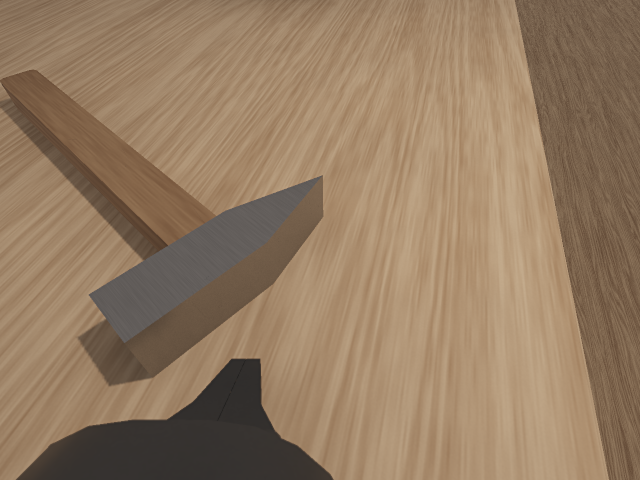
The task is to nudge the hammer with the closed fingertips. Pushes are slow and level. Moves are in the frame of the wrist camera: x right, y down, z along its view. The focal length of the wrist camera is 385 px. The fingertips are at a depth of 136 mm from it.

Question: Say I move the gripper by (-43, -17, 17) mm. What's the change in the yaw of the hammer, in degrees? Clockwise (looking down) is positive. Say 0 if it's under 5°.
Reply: 21

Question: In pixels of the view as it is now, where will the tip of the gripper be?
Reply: (147, 318)

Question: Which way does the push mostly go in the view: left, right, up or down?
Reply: left

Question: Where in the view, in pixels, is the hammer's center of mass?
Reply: (196, 249)

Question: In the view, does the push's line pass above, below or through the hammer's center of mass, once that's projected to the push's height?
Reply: Below it

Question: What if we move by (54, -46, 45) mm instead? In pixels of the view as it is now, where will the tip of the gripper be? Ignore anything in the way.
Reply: (380, 244)

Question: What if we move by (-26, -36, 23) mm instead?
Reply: (195, 271)
